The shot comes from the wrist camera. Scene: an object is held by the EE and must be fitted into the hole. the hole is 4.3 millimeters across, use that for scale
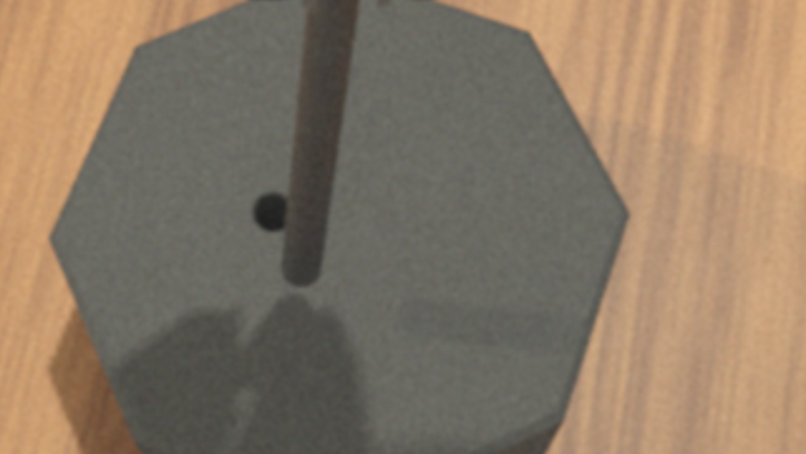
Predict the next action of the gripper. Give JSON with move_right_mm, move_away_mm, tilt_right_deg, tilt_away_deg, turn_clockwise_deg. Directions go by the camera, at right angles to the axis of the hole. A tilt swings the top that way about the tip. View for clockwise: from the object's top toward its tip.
{"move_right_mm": -2.1, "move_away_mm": 9.2, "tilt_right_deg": -6, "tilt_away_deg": -9, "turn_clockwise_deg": 0}
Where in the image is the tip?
(301, 269)
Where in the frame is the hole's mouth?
(273, 211)
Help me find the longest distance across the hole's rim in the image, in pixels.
41
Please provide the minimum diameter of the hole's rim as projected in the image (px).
38
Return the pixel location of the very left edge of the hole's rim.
(253, 214)
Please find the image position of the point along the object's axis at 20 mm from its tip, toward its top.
(313, 167)
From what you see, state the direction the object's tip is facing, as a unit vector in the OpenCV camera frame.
[-0.11, 0.51, 0.85]
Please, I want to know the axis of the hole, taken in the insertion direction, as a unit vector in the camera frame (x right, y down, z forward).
[-0.03, 0.36, 0.93]
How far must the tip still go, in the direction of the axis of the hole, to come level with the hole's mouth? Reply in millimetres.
8.2 mm
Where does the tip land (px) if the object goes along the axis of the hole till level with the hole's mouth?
(303, 292)
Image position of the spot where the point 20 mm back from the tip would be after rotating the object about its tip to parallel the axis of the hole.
(294, 202)
